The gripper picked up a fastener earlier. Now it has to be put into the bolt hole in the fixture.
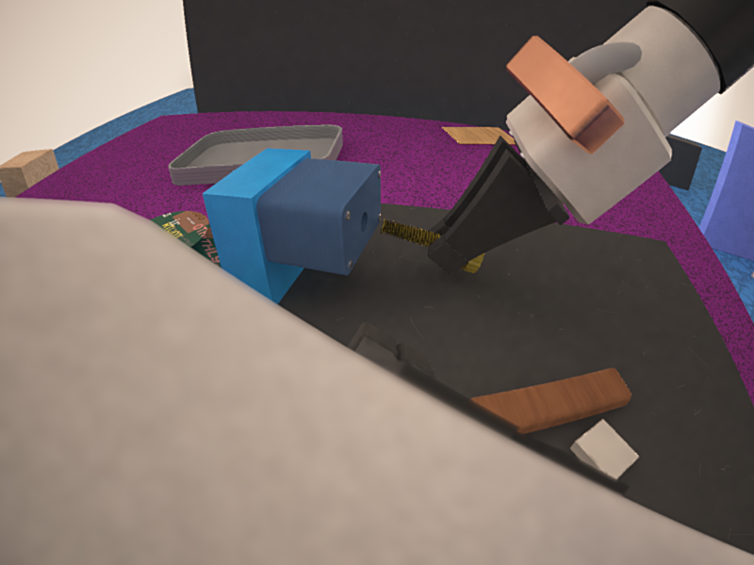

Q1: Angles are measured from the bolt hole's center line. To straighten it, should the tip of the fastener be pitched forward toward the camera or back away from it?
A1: The tip should be pitched back away from the camera.
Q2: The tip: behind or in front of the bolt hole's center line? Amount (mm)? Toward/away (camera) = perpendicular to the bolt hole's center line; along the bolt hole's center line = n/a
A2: Behind, 22.9 mm
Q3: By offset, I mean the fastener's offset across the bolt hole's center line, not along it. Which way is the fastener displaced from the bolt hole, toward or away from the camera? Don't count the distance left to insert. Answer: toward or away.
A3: away
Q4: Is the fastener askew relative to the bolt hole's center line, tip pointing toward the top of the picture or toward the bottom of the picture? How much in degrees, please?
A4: Up, 7 degrees
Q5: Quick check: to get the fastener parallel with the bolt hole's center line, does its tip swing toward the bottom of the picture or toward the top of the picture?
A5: Down
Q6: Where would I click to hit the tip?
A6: (382, 225)
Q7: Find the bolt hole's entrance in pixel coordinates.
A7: (364, 222)
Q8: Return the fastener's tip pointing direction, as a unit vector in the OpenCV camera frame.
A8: [-0.96, -0.26, -0.06]
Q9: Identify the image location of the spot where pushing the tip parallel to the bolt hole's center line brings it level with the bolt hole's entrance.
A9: (375, 224)
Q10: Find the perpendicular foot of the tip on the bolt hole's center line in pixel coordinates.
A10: (371, 223)
